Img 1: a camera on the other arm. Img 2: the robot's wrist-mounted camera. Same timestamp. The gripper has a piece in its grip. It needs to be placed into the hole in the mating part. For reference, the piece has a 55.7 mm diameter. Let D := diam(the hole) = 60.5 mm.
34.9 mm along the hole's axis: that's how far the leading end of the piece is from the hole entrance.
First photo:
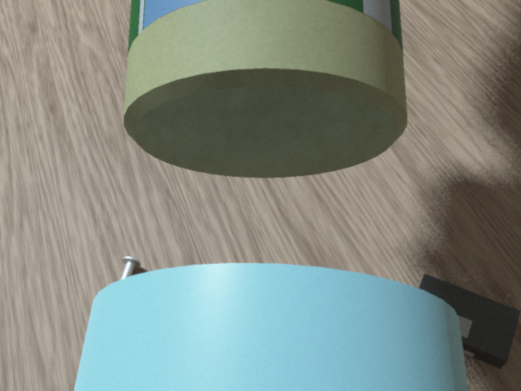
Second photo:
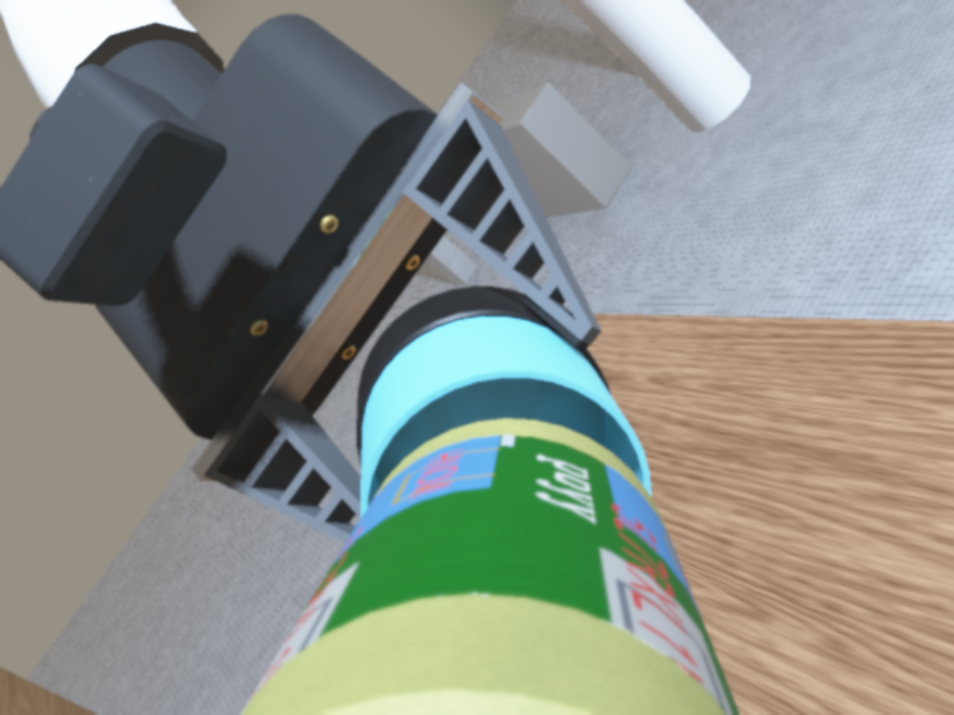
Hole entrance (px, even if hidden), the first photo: (273, 326)
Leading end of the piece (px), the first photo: (265, 143)
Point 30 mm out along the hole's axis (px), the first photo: (278, 183)
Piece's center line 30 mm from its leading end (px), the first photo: (264, 11)
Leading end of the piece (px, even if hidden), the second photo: (512, 569)
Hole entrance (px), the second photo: (507, 507)
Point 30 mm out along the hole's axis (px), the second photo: (529, 585)
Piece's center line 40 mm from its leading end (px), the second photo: (503, 677)
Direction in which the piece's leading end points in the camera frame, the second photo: [0.07, -0.14, 0.99]
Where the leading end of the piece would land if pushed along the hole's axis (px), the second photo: (489, 479)
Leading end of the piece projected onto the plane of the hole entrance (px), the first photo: (255, 314)
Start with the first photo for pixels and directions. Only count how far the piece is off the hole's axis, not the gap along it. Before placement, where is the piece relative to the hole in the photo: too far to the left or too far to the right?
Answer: It's too far to the left.
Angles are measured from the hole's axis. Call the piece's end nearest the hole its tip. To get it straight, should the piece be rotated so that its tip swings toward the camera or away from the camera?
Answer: Toward the camera
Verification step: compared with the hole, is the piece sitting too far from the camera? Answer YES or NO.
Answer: NO
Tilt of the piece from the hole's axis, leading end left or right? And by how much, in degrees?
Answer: Right, 3 degrees
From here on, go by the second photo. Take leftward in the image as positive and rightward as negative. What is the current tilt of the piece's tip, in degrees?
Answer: -7°
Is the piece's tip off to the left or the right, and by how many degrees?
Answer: The right, 7°
